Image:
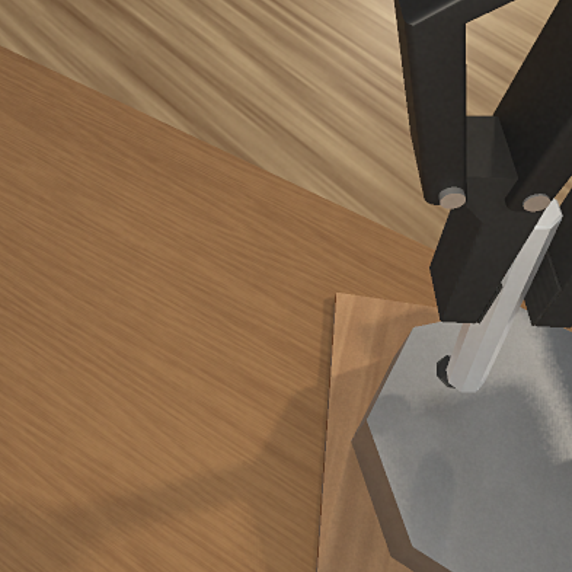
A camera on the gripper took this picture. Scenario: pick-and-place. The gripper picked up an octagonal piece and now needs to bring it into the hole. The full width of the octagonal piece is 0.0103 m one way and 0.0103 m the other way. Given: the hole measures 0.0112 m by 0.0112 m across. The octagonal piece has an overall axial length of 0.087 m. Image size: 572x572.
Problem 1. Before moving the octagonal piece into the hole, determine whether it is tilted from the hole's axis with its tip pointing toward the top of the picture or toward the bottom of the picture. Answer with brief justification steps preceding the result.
Tip at (464, 377)
50 mm back along its center line: (498, 295)
If it were straight, that would be at (529, 310)
The difference has a component of 17.6 px toward the top of the picture
At about 3.8 px/mm, that's 17.6 / 3.8 = 4.6 mm
Its back end leans asin(4.6 / 50) = 5° that way, so its tip points toward the bottom of the picture
Final answer: down
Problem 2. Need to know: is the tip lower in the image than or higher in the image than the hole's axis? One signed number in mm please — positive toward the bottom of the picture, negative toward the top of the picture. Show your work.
Tip at (464, 377), hole at (453, 372)
Gap along the axis ≈ 14.2 mm
Pushed straight in, it lands at (450, 391)
Its miss has a component of 19.7 px toward the bottom of the picture
Scale that way ≈ 3.03 px/mm
Offset = 19.7 / 3.03 = 6.5 mm
Final answer: 6.5
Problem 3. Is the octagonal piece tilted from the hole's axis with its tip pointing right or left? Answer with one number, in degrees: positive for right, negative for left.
7
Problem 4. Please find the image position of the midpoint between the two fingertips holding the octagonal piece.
(497, 295)
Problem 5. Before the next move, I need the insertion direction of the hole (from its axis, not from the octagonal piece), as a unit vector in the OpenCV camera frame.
[0.05, 0.53, 0.85]
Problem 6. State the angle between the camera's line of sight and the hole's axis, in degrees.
27 degrees
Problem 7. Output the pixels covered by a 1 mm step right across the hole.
3.1
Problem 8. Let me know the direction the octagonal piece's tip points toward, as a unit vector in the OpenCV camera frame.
[0.18, 0.60, 0.78]
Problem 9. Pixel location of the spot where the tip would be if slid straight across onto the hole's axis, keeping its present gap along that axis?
(467, 356)
